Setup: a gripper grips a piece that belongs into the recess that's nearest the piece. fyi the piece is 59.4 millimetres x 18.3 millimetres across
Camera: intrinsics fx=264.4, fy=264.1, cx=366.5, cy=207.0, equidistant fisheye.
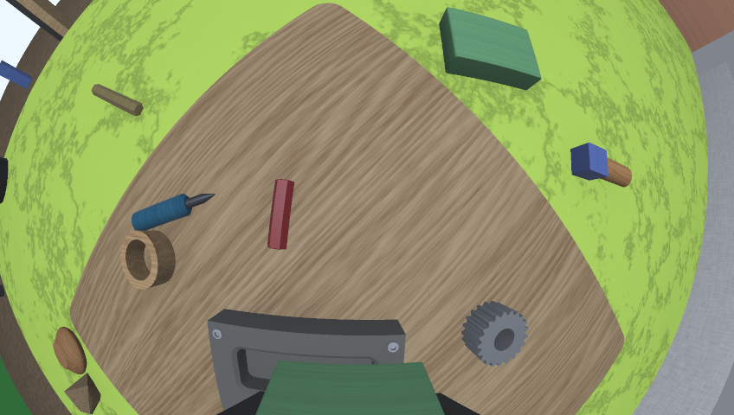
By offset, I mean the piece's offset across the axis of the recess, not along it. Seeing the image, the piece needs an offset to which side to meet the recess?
The left

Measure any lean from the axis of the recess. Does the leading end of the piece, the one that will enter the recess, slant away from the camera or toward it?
toward

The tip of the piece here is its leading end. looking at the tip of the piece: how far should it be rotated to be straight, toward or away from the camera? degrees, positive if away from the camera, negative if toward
+7°

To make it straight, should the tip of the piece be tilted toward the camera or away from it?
The tip should be tilted 7° away from the camera.

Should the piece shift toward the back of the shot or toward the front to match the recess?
Toward the back

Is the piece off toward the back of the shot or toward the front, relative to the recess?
Toward the front

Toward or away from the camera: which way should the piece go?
Away from the camera
